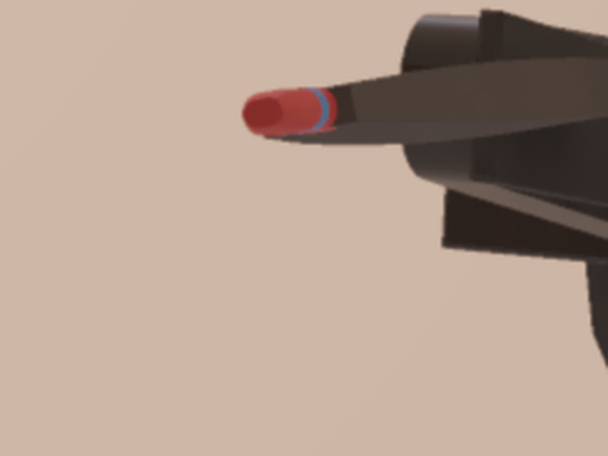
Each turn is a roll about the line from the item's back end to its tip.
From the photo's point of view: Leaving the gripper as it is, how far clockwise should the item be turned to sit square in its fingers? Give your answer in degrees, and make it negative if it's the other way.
+13.3
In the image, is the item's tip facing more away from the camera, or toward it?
Toward
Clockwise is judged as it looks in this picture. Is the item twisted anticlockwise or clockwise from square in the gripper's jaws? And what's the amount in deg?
13.3 degrees anticlockwise
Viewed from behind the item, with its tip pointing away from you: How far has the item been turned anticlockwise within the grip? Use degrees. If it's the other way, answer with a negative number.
-13.3
